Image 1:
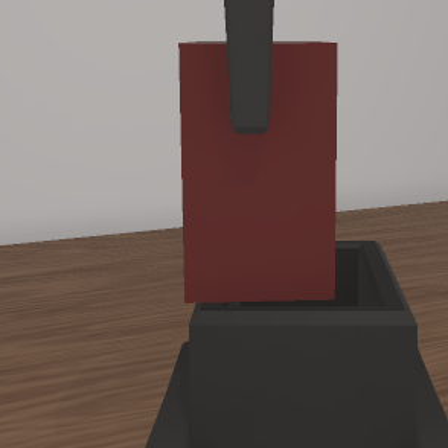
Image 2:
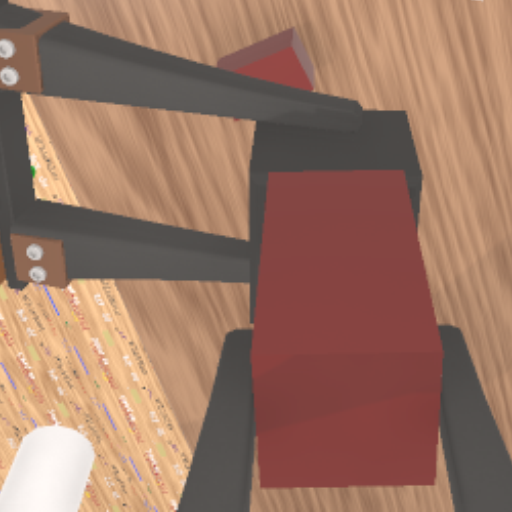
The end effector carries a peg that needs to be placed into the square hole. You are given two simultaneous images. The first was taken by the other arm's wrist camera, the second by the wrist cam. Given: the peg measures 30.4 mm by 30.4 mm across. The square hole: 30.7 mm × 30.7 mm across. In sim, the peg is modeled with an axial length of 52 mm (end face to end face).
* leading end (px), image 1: (260, 268)
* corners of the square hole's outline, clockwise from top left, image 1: (239, 244), (358, 244), (379, 303), (227, 303)
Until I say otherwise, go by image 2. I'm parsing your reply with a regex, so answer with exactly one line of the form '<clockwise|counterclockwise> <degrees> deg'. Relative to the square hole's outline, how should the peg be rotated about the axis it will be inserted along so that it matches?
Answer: clockwise 3 deg
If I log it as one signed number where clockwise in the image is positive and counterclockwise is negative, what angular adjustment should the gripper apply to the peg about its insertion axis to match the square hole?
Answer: 3°
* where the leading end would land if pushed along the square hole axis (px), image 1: (260, 269)
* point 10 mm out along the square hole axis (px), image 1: (301, 228)
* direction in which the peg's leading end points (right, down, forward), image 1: [0.00, 0.99, 0.12]
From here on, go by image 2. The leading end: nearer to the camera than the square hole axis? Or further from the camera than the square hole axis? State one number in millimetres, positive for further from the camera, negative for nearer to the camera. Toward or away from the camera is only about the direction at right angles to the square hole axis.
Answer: -9
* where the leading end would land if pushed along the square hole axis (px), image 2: (336, 226)
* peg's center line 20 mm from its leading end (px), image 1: (259, 184)
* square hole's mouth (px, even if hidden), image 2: (332, 259)
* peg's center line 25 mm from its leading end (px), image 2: (340, 304)
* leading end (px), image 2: (336, 226)
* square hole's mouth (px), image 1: (301, 270)
